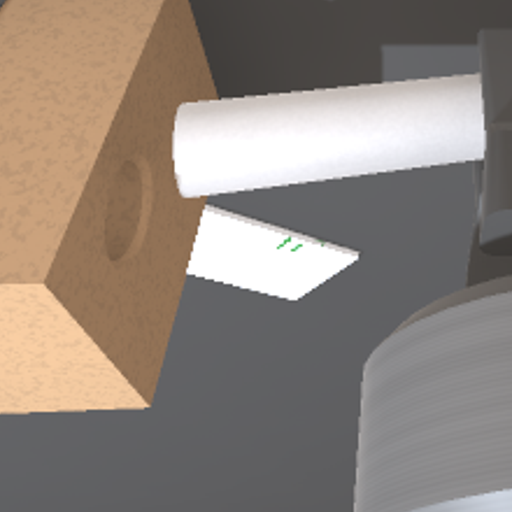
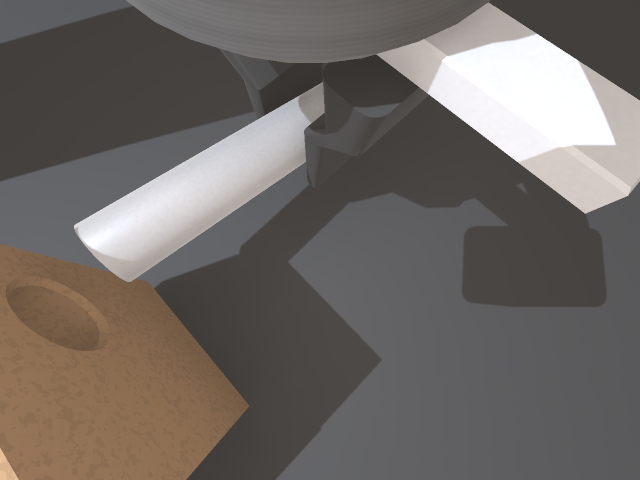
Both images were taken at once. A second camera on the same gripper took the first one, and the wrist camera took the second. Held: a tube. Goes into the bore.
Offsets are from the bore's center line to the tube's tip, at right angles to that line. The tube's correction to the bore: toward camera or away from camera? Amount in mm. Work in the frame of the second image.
Toward camera, 10 mm.
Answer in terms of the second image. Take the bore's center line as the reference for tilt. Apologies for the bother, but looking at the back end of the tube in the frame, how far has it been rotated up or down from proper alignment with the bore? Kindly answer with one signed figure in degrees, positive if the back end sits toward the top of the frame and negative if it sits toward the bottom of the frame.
-6°
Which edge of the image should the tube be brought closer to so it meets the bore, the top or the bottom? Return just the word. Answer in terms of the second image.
bottom
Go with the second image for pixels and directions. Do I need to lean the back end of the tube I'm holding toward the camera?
Yes.
